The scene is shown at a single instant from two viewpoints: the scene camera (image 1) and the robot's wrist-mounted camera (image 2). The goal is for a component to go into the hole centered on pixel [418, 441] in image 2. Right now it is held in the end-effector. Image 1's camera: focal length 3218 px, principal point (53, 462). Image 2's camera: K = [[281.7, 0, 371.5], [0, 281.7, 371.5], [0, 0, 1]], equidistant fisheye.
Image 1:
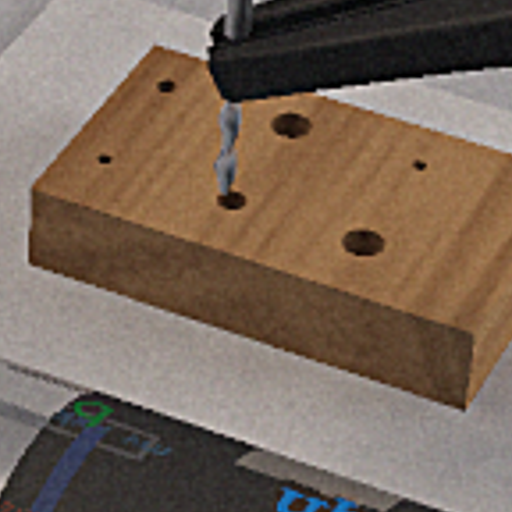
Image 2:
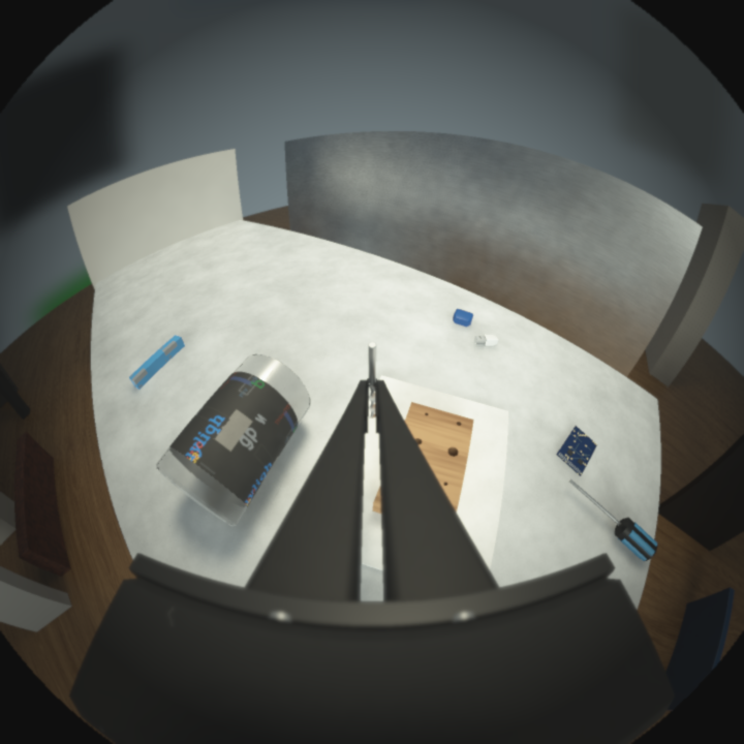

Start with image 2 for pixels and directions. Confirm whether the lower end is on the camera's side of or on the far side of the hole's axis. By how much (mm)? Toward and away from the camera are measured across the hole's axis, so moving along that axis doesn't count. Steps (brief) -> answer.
Image 2: lower end at (372, 417), hole at (418, 441)
Image 1: lower end at (223, 186), hole at (231, 200)
Let g be the gap along the axis, d the offset away from image 2's camera, and s the offset to the right in image 2
s ≈ -33.4 mm
In image 2 it looks 6.3 mm out along the axis: 0.55 g + 0.83 d + 0.12 s = 6.3
In image 1 it looks 2.3 mm out along the axis: 0.79 g + 0.15 d + 0.59 s = 2.3
Solving: g = 29.2 mm, d = -6.9 mm
Answer: 6.9 mm to the camera's side

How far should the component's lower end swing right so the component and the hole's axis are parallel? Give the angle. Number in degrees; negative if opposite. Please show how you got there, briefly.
Lower end at (372, 417)
50 mm back along its center line: (372, 358)
If it were straight, that would be at (375, 357)
The difference has a component of 2.7 px left
At about 1.98 px/mm, that's 2.7 / 1.98 = 1.4 mm
Its upper end leans asin(1.4 / 50) = 2° that way, so its lower end points right
Answer: -2
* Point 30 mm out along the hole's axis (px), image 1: (240, 68)
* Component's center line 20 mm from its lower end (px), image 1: (231, 94)
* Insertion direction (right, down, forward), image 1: [-0.01, 0.74, 0.67]
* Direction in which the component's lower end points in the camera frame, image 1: [-0.03, 0.71, 0.70]
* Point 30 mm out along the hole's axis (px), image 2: (425, 416)
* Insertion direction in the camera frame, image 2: [-0.03, 0.72, 0.70]
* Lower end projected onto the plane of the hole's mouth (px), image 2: (370, 441)
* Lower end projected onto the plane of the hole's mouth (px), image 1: (215, 316)

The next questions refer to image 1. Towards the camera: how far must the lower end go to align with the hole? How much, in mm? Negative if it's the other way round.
-34.0

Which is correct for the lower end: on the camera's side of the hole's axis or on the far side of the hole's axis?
Camera's side

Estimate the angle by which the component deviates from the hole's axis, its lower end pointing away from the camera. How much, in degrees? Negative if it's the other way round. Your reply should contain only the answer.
+2

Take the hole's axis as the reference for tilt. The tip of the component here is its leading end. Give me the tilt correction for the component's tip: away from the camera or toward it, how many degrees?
Toward the camera, 2°
